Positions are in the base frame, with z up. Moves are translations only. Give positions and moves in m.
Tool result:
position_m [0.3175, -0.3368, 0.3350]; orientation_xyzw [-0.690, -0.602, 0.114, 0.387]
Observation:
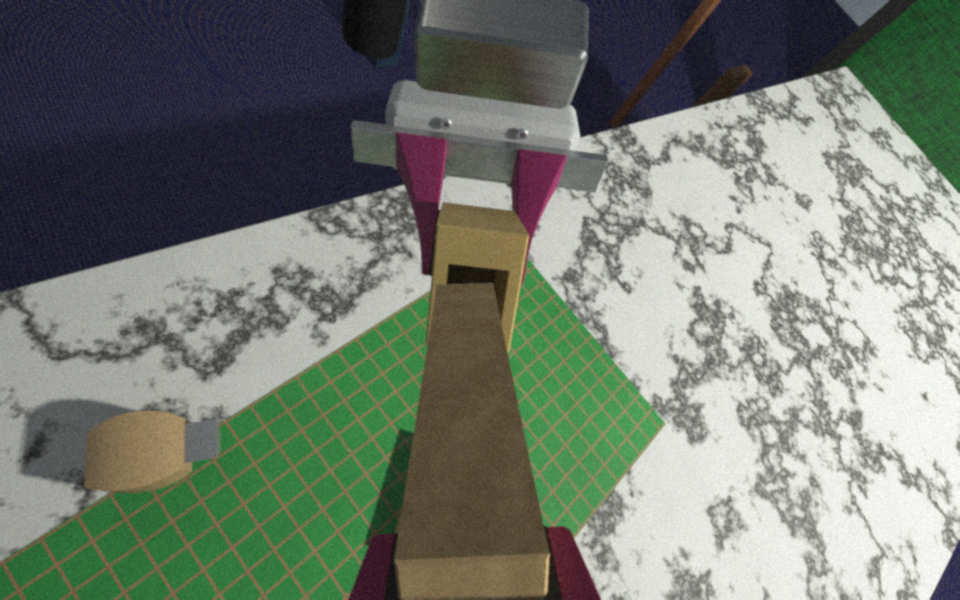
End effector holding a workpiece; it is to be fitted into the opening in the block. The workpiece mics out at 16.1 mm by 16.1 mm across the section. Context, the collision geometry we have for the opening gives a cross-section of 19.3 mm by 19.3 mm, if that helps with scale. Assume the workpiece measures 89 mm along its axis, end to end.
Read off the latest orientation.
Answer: [-0.690, -0.602, 0.114, 0.387]
